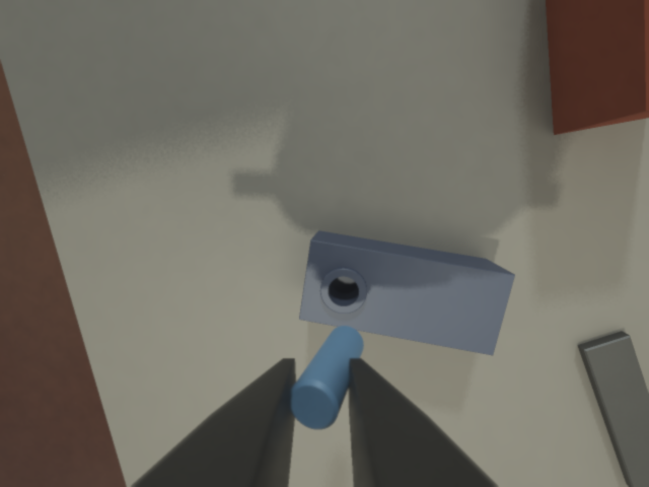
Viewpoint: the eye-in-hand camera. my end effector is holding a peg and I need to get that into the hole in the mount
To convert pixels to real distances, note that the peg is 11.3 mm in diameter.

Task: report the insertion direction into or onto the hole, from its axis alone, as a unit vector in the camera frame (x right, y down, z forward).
[0.09, -0.17, 0.98]
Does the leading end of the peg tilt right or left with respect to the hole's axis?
right
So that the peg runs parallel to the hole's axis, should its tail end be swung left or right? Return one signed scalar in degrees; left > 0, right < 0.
-11
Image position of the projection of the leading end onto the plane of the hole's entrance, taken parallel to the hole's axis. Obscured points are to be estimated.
[348, 309]
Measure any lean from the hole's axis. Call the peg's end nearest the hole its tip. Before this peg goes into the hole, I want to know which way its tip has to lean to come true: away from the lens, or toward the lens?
Toward the lens
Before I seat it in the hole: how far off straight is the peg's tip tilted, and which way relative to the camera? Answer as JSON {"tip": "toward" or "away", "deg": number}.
{"tip": "away", "deg": 3}
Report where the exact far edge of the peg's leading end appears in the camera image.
[345, 356]
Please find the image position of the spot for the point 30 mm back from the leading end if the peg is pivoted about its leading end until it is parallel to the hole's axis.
[342, 409]
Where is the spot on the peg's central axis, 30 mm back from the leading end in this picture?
[316, 397]
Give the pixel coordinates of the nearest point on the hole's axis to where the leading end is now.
[340, 319]
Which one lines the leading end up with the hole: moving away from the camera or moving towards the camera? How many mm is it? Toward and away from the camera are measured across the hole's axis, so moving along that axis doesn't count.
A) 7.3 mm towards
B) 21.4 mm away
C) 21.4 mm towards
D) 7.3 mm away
A
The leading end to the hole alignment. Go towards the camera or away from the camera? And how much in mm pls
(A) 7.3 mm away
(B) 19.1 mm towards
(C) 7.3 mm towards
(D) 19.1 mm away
C
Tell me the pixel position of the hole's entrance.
[343, 291]
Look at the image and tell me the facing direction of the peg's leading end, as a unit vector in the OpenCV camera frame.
[0.28, -0.09, 0.96]
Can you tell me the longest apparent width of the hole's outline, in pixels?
31 px
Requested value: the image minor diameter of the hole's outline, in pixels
30 px
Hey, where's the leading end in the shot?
[346, 342]
